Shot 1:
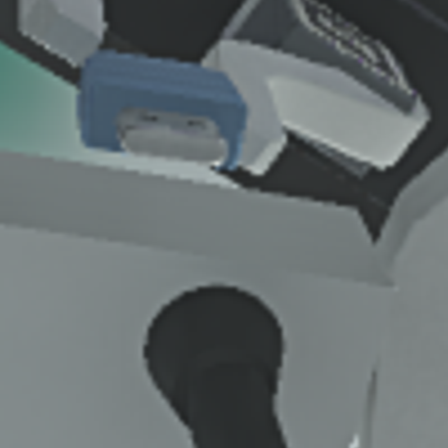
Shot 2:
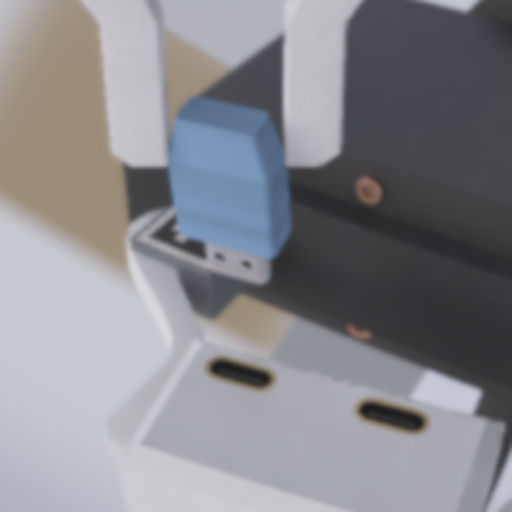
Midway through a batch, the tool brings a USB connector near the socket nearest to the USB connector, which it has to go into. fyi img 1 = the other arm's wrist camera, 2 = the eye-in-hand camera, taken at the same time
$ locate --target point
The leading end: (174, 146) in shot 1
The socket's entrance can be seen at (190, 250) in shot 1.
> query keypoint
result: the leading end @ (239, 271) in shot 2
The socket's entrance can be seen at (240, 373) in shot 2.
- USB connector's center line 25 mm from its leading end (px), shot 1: (147, 81)
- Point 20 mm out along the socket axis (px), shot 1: (168, 156)
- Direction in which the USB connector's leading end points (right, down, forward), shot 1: [0.05, 0.44, -0.90]
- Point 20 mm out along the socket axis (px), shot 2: (233, 266)
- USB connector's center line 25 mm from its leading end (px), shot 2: (222, 116)
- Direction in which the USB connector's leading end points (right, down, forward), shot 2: [0.05, 0.74, 0.67]
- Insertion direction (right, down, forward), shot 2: [0.02, 0.79, 0.61]
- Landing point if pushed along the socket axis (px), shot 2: (245, 365)
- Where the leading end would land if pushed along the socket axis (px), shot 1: (195, 229)
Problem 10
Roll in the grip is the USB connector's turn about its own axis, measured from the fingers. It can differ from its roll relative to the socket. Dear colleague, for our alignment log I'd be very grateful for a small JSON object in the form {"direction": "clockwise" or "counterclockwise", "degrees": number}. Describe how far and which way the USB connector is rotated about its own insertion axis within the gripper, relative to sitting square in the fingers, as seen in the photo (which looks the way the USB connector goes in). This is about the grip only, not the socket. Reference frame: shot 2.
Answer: {"direction": "clockwise", "degrees": 24}
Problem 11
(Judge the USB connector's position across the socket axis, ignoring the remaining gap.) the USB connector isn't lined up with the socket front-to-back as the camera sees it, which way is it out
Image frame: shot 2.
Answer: back, away from the camera
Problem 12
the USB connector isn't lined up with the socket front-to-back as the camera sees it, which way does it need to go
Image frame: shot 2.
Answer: forward, toward the camera
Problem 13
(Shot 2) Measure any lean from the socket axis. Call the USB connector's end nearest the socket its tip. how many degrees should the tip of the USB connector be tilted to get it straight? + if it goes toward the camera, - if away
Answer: +4°
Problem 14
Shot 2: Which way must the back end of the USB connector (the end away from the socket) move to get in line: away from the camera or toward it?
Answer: Away from the camera
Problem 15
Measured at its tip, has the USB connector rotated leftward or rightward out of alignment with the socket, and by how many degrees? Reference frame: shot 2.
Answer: Rightward, 2°
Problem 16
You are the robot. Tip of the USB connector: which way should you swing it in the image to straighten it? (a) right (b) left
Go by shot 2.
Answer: b
